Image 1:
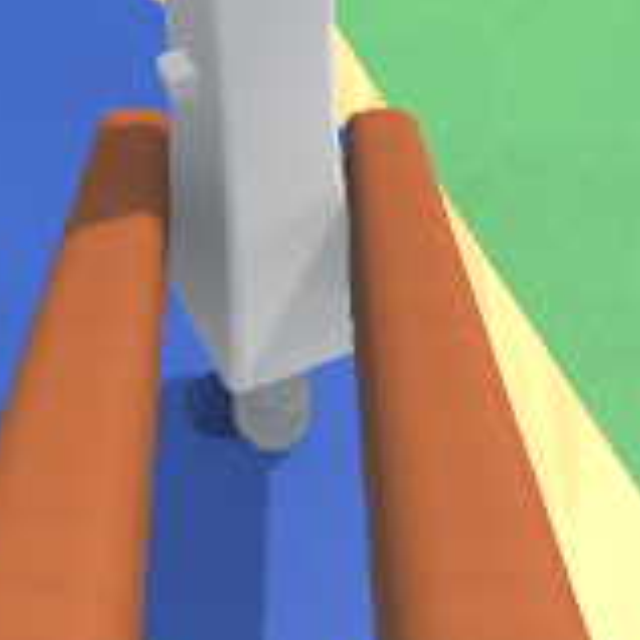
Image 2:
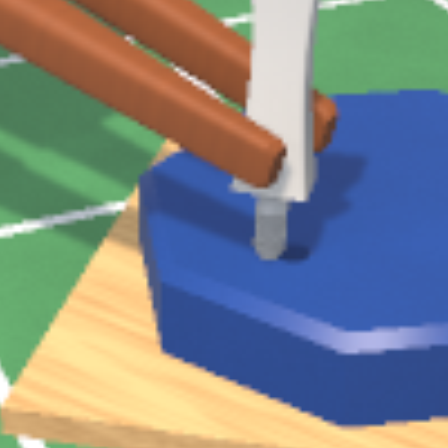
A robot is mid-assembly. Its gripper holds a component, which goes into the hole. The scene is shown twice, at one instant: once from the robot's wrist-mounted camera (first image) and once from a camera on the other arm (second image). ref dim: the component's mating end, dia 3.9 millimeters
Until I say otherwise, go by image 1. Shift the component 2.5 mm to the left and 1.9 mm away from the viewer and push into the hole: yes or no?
No. Tilt the component's back end 2.6° to the right, pivoting on its leading end. Then make that move, and slide it straight in.
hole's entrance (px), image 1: [225, 404]
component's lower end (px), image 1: [273, 432]
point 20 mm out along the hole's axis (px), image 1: [220, 135]
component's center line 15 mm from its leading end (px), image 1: [260, 229]
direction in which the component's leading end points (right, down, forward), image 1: [0.05, 0.77, 0.64]
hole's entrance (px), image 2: [293, 253]
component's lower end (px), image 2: [268, 255]
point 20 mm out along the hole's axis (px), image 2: [295, 107]
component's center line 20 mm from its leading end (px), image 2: [279, 108]
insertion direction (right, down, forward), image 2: [-0.02, 0.92, 0.39]
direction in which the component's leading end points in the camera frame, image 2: [-0.07, 0.93, 0.37]
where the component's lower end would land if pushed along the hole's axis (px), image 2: [268, 256]
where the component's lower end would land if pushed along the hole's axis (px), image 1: [273, 434]
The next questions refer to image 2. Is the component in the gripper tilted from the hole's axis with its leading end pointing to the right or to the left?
left
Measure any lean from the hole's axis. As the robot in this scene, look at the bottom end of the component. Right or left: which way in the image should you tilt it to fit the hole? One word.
right
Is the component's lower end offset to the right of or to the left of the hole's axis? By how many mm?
3.0 mm left
